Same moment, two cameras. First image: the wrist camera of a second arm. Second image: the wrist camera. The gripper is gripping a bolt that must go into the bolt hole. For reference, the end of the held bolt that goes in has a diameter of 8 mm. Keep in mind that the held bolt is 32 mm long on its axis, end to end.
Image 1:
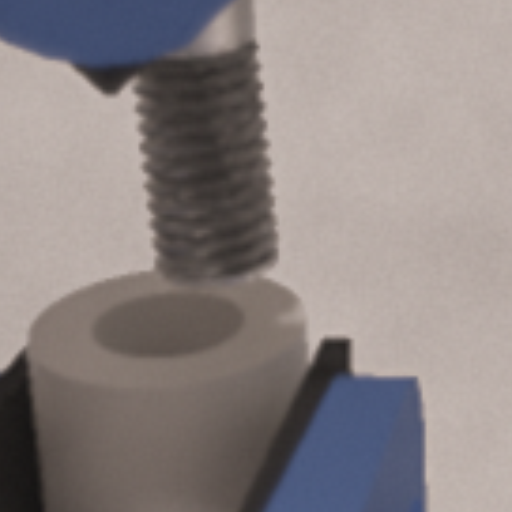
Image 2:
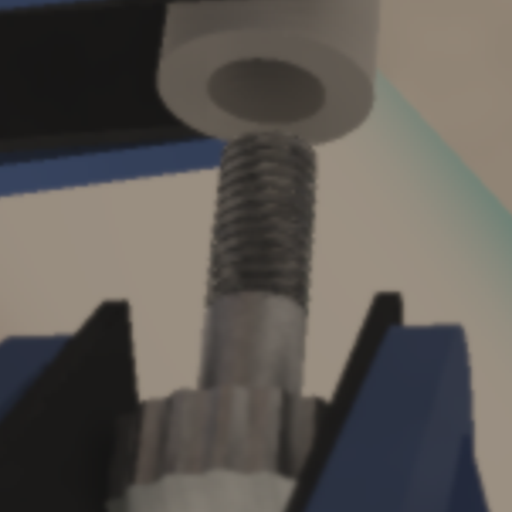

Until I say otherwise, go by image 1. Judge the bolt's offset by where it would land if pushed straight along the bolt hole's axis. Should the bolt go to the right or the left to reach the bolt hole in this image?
The left
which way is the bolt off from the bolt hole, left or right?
right
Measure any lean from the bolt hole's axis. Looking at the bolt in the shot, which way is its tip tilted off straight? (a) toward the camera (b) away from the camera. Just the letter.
a
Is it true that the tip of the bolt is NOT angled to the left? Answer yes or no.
yes
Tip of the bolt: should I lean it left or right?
Left.
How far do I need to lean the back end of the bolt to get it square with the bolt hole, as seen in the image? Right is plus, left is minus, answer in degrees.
2°
